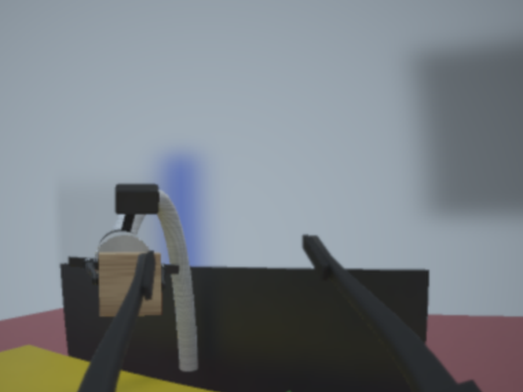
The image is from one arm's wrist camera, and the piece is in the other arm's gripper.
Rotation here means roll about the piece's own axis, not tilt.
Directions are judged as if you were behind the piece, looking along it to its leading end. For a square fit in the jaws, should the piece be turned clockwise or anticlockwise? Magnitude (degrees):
Anticlockwise, 5°
